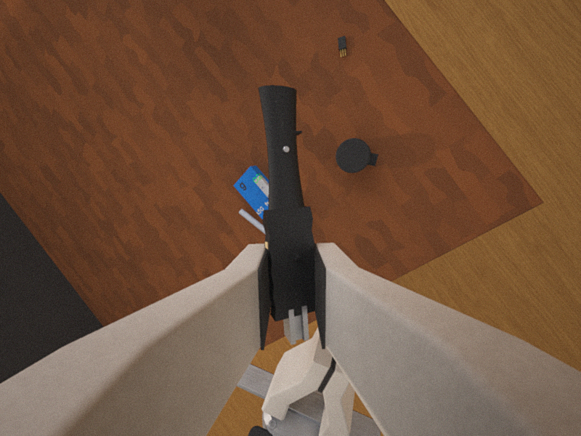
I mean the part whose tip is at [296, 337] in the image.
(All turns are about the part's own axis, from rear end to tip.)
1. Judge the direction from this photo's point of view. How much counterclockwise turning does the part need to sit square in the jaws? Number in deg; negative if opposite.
-21
